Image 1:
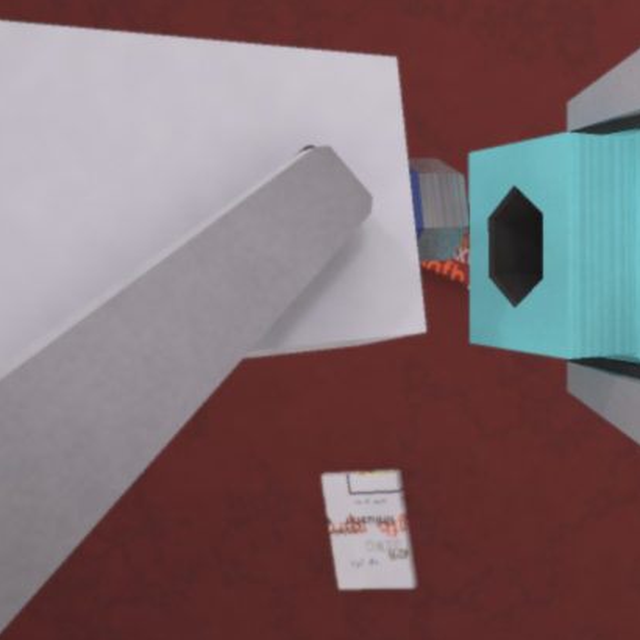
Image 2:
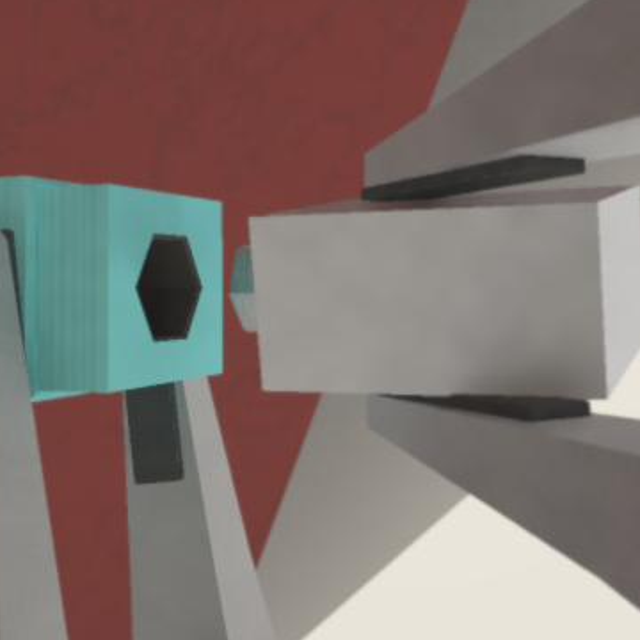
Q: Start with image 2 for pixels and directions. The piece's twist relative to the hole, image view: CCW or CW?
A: CCW
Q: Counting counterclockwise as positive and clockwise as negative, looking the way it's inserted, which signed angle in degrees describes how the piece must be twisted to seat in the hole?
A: -9°
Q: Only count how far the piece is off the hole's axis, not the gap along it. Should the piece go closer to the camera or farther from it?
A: Closer
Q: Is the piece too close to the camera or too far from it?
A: Too far
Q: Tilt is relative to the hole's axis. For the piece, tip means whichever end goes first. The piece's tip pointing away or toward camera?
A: away
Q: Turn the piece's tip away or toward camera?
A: toward
